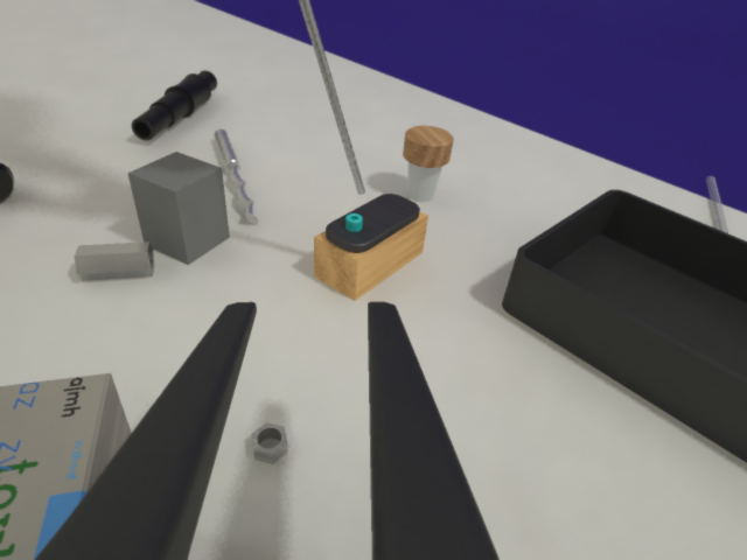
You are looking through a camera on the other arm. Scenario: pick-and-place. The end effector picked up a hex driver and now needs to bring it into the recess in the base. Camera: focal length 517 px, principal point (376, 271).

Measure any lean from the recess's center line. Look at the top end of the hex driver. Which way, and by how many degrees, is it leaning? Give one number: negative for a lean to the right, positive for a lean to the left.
+18.3°
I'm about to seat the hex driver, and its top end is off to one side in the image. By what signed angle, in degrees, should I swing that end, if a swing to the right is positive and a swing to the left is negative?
18.3°
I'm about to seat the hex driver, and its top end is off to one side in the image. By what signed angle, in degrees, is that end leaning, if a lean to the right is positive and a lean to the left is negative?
-18.3°
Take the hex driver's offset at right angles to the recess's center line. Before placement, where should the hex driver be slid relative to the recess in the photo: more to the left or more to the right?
It should be slid more to the left.
